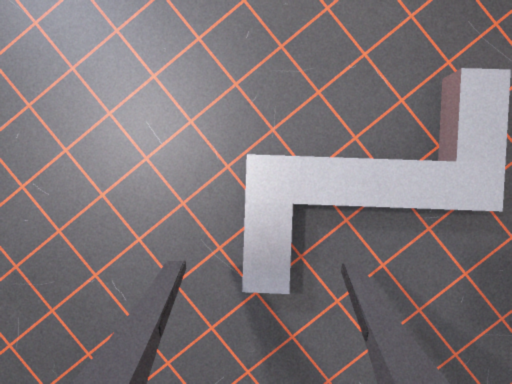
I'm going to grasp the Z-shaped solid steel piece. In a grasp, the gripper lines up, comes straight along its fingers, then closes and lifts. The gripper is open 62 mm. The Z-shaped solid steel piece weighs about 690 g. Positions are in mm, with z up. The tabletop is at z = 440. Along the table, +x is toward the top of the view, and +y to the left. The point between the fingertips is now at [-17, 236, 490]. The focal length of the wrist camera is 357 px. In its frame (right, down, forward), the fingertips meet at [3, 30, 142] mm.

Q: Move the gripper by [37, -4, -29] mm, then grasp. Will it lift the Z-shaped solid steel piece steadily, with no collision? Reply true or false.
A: false
